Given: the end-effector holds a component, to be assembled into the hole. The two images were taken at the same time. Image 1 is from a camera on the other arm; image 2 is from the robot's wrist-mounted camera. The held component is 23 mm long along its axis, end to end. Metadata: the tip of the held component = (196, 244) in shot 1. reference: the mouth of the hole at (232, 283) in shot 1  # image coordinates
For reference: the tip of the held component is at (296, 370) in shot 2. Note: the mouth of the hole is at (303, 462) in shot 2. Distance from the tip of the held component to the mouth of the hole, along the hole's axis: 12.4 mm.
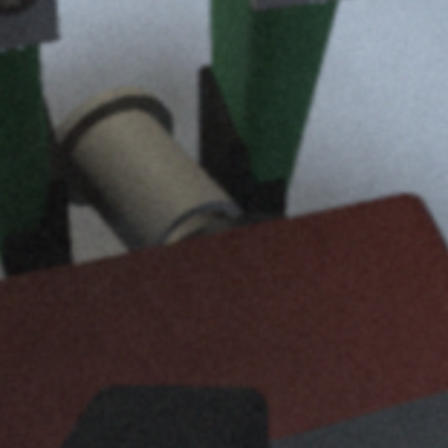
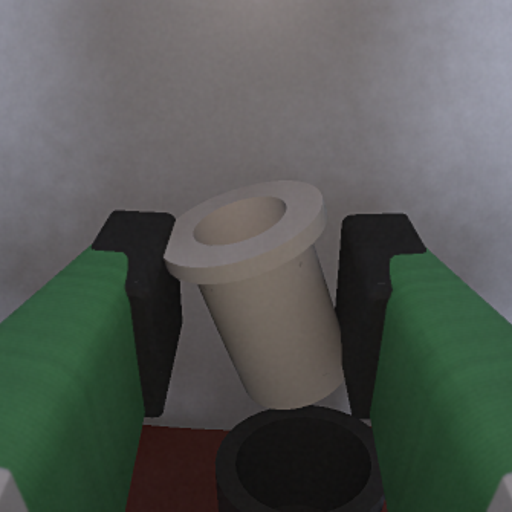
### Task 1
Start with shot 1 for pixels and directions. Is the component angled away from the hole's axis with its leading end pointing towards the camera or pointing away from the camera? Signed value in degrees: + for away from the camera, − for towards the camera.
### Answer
4
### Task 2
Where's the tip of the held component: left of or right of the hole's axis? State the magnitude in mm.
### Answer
2.4 mm left
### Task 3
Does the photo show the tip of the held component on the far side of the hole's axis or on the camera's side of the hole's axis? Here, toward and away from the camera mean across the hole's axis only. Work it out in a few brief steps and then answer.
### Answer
Shot 1: leading end at (196, 244), hole at (232, 283)
Shot 2: leading end at (296, 370), hole at (303, 462)
Let g be the gap along the axis, d the offset away from shot 1's camera, and s the offset to the right in shot 1
s ≈ -2.4 mm
In shot 1 it looks 6.3 mm out along the axis: 0.77 g - 0.64 d - 0.01 s = 6.3
In shot 2 it looks 11.9 mm out along the axis: 0.62 g + 0.78 d - 0.08 s = 11.9
Solving: g = 12.4 mm, d = 5.1 mm
=> far side
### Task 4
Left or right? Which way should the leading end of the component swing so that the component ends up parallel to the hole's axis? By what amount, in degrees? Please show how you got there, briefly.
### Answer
Leading end at (196, 244)
20 mm back along its center line: (116, 154)
If it were straight, that would be at (160, 141)
The difference has a component of 45.4 px left
At about 7.65 px/mm, that's 45.4 / 7.65 = 5.9 mm
Its rear end leans asin(5.9 / 20) = 17° that way, so its leading end points right
=> 17 deg left
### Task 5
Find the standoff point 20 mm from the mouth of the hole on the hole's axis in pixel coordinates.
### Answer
(191, 170)
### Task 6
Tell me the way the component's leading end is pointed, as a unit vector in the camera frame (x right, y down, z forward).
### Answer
[0.66, 0.50, -0.56]
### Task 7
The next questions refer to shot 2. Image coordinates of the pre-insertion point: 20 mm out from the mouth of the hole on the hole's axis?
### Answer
(313, 353)
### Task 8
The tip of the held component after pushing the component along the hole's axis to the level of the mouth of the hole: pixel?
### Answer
(292, 433)
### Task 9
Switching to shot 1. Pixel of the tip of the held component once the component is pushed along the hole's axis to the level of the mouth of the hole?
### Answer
(222, 317)
